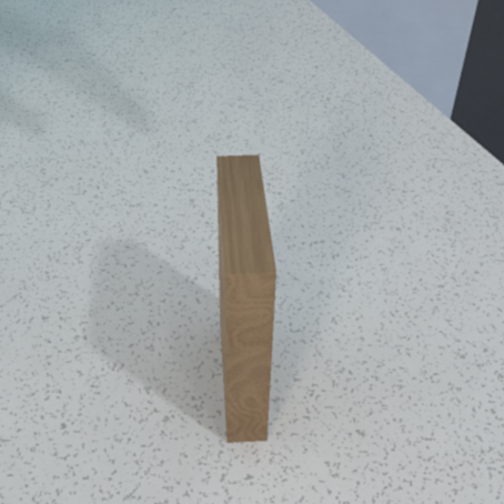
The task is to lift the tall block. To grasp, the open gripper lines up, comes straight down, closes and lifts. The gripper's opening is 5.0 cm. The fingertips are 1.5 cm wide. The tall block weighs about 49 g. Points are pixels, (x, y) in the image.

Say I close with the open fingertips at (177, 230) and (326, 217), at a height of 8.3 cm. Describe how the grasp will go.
It's held firmly, and lifts cleanly.
